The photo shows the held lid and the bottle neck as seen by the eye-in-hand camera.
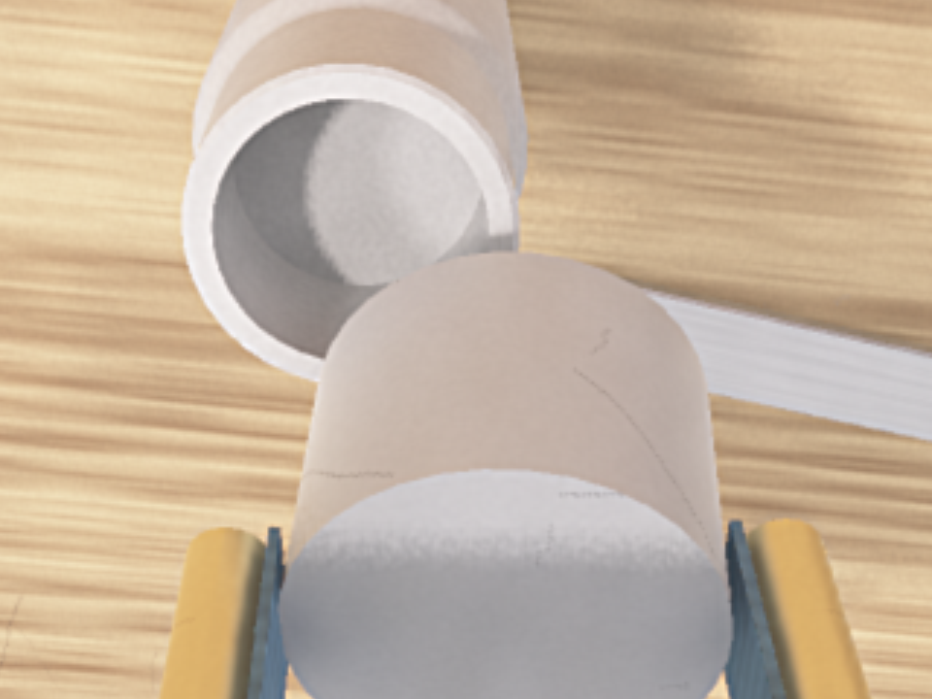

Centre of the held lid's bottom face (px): [511, 415]
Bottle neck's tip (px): [350, 237]
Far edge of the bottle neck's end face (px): [355, 382]
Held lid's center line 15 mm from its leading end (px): [507, 524]
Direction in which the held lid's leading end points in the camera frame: [0.06, -0.71, 0.70]
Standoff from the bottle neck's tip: 5.0 mm
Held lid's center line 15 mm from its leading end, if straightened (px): [518, 498]
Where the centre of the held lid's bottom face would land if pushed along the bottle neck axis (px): [508, 391]
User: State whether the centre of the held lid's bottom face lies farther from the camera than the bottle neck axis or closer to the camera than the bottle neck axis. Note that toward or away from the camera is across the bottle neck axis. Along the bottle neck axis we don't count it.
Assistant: Farther
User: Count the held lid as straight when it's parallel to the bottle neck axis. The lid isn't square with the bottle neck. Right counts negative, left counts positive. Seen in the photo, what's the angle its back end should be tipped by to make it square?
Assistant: -4°
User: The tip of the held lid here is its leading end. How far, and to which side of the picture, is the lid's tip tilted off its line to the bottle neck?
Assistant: 4° to the right
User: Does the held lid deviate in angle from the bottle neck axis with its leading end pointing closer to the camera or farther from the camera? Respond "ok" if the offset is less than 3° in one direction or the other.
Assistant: Closer
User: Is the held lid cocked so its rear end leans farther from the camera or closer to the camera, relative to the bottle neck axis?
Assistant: Farther
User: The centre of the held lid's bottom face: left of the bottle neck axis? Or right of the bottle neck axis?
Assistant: Right
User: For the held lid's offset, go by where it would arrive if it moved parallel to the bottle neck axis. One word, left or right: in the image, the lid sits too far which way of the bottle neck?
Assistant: right
